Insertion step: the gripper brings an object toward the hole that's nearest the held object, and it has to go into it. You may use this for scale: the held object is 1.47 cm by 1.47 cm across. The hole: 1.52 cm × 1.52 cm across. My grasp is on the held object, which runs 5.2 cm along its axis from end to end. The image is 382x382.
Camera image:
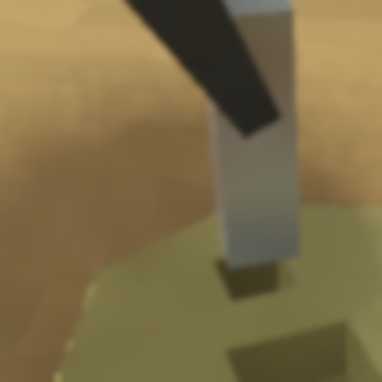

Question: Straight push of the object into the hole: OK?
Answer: Not yet. Twist the object 7° counterclockwise, as seen from its rear end. Move the object 0.8 mm left and 4.5 mm away from the camera. Then push it straight in.
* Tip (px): [257, 241]
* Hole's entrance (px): [255, 273]
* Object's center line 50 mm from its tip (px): [245, 10]
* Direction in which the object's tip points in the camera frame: [0.02, 0.84, 0.55]
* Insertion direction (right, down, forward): [0.01, 0.83, 0.55]
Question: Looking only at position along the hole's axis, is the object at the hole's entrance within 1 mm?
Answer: No
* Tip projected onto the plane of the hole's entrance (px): [259, 286]
